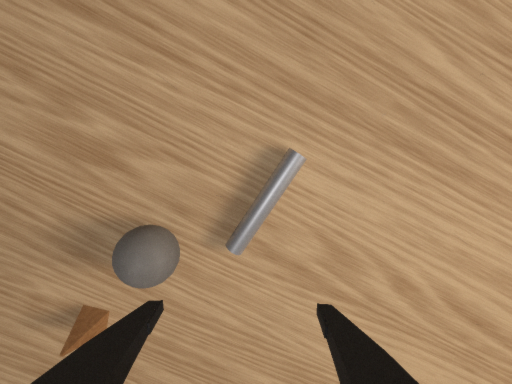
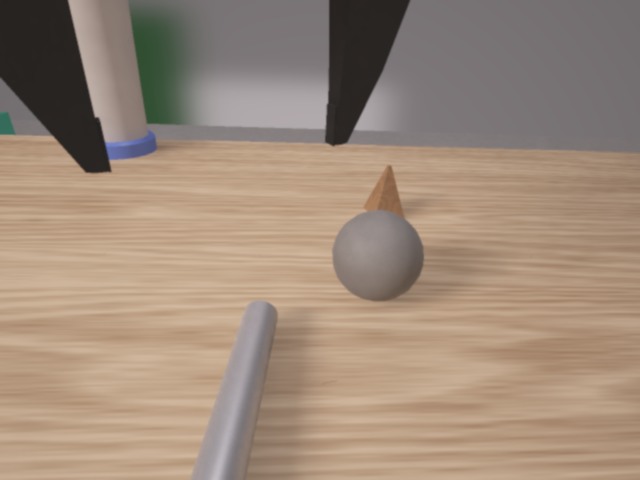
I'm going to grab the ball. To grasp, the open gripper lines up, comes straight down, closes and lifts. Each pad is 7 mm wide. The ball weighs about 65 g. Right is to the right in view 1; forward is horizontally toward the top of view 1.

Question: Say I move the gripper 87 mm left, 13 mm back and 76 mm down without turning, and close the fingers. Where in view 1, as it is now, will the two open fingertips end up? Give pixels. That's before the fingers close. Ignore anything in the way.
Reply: [106, 258] and [203, 260]

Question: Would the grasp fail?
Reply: No

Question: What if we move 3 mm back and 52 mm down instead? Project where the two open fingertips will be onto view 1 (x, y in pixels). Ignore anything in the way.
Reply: [189, 263] and [300, 265]

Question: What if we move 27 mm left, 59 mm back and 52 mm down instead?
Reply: [164, 319] and [267, 321]
